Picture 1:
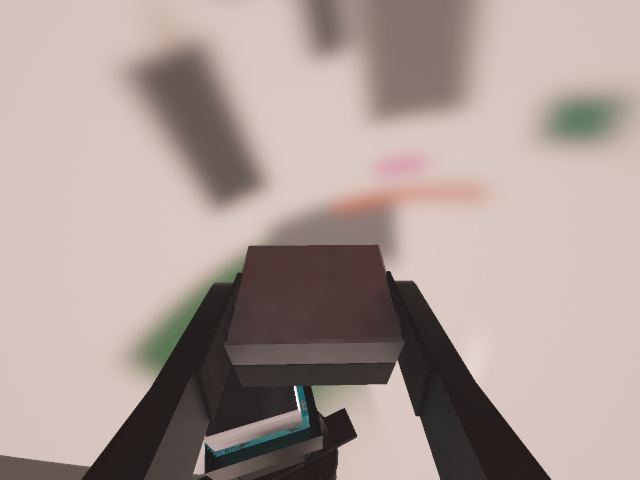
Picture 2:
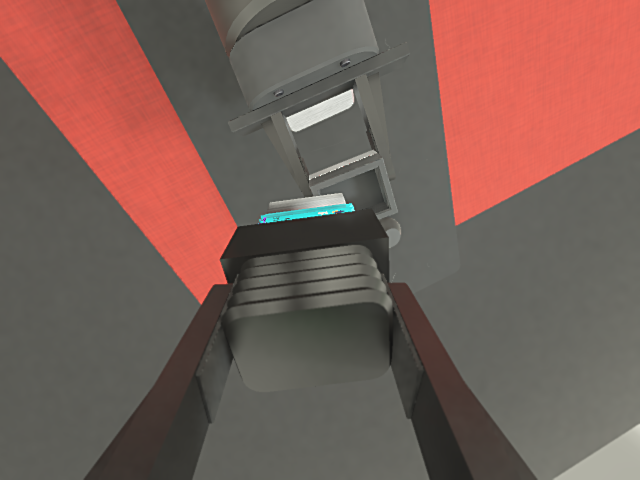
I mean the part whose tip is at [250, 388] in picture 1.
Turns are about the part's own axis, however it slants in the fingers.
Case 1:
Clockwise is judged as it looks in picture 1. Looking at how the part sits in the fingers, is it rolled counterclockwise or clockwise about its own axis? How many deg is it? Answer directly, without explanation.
8° clockwise

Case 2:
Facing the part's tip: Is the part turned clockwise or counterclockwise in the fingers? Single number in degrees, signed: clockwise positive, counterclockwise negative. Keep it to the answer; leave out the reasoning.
+8

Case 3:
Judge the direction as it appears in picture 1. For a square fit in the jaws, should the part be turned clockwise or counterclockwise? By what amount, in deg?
8° counterclockwise

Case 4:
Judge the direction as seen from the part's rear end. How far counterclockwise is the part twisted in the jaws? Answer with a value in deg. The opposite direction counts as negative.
+8
